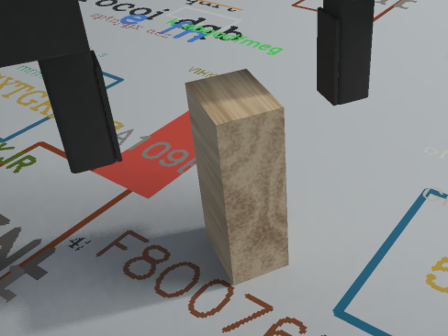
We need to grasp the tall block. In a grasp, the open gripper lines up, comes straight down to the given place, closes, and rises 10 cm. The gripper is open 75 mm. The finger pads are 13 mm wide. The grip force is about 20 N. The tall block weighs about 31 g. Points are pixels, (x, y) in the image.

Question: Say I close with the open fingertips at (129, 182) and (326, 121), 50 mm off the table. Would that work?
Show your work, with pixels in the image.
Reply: Way in: clear.
The fingers overlap it by 22 mm from their tips.
Width at the pads: 23 mm
Once gripped, the pads press on it head-on.
Weight: about 31 g
Center of mass: (240, 179), 1 mm horizontally from the middle of where it's gripped
The pads can hold that.
Answer: Yes
